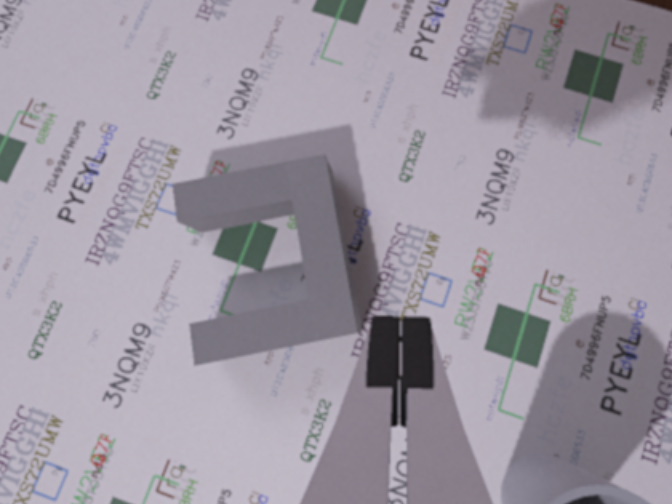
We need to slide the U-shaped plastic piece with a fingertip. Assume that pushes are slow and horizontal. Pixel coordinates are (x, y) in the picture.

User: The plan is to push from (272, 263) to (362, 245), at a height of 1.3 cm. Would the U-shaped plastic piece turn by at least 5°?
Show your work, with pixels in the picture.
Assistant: In the picture, it goes mostly right.
The center of mass is at (283, 257).
The push's line passes through the center of mass.
Pushing right, through the center of mass, slides it with almost no turn.
Answer: No.
